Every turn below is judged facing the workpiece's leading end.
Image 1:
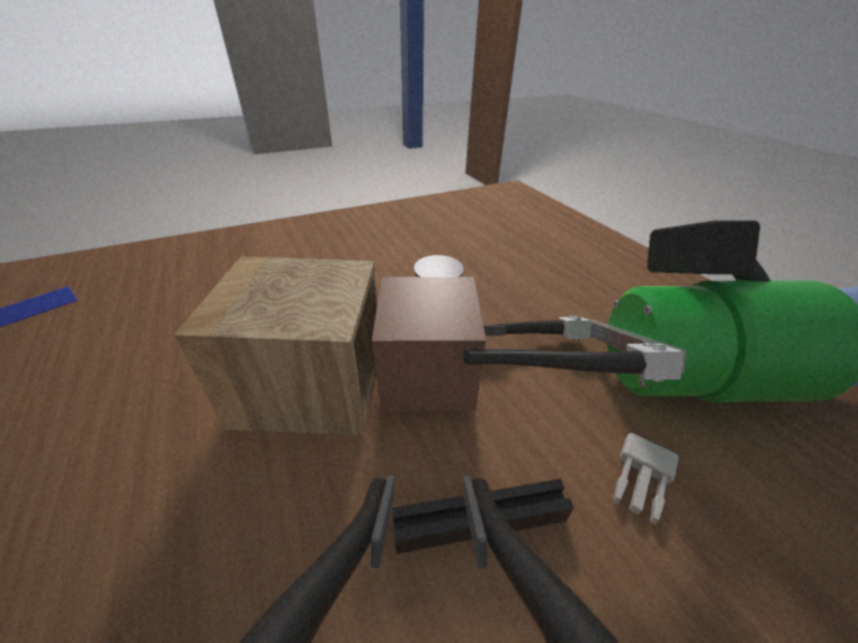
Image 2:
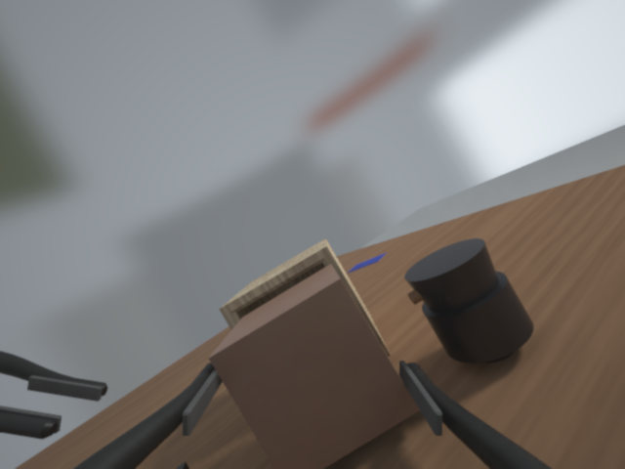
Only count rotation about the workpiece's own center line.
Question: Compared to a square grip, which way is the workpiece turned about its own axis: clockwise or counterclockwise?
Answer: Clockwise
